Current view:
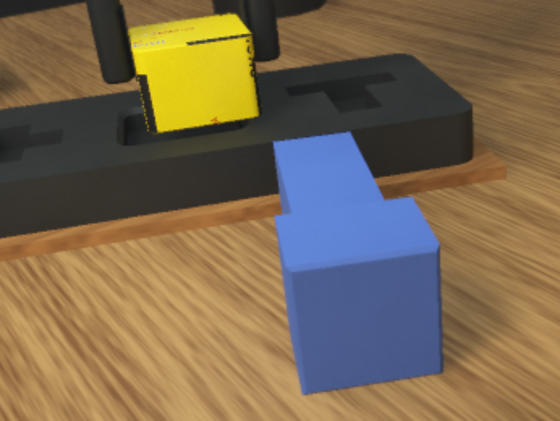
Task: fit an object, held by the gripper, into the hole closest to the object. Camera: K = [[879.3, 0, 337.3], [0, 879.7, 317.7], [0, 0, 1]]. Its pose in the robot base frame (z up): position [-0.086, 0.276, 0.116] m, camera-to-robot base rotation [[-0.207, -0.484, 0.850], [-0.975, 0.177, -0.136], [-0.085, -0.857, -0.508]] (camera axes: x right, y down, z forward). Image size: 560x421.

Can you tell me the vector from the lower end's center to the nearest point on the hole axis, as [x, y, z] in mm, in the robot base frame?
[0.8, 7.5, 0.0]
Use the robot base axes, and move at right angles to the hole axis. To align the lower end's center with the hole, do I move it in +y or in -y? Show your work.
Move right ≈ -7.5 mm, along [-0.01, -1.00, 0.00]
Move away from the camera ≈ 0.7 mm, along [1.00, -0.01, 0.00]
y: -7.5 × -1.0 + 0.7 × -0.01 = 7.5 mm
Answer: +y
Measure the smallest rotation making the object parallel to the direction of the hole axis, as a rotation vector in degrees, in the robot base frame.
[0, 0, 0]
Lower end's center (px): [200, 109]
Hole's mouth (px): [180, 118]
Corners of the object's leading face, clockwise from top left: [144, 103], [245, 88], [262, 116], [150, 134]
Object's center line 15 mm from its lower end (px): [193, 67]
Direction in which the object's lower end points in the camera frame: [0.08, 0.86, 0.51]
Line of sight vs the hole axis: 73°
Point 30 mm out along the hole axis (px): [165, 32]
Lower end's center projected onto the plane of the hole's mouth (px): [201, 116]
